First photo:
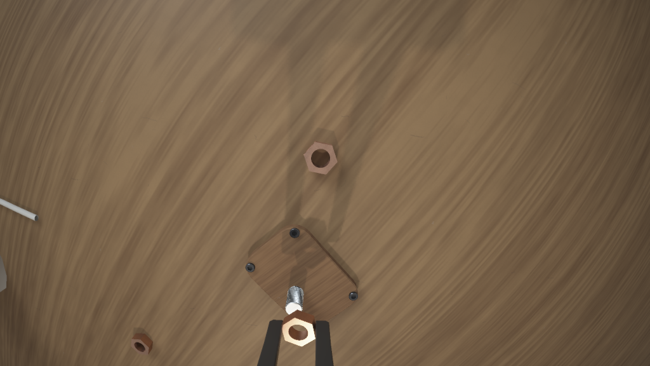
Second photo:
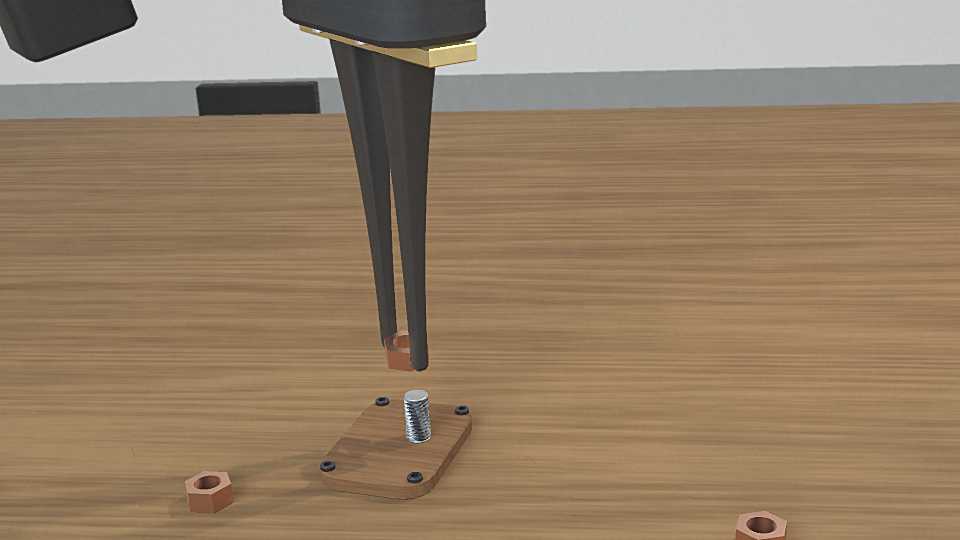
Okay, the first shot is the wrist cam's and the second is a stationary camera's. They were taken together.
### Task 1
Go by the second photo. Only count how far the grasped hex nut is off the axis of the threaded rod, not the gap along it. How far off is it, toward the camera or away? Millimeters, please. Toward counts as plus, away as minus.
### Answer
-4.0 mm
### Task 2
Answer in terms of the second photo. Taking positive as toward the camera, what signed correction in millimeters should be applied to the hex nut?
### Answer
+4.0 mm
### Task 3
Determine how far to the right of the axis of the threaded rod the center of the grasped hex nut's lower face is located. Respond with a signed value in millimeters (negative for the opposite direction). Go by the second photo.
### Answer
-2.3
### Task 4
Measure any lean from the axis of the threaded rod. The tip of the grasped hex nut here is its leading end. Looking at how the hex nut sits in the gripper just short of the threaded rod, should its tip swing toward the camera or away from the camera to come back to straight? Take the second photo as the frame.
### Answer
Its tip should swing 7° toward the camera.
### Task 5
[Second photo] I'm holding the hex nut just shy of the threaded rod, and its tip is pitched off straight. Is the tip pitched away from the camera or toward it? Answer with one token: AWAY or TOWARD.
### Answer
AWAY
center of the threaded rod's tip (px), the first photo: (293, 309)
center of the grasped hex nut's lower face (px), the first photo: (300, 323)
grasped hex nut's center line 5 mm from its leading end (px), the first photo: (299, 328)
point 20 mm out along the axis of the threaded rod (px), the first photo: (291, 331)
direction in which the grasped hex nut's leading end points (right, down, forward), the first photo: [0.09, -0.17, 0.98]
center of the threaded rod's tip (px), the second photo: (415, 394)
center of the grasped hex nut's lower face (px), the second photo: (407, 360)
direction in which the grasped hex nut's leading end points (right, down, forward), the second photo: [0.04, 0.89, 0.46]
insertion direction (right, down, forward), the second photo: [0.05, 0.93, 0.36]
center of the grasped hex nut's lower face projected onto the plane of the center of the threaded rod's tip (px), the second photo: (409, 390)
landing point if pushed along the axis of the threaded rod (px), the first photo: (301, 309)
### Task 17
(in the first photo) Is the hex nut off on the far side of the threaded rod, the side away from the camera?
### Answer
No
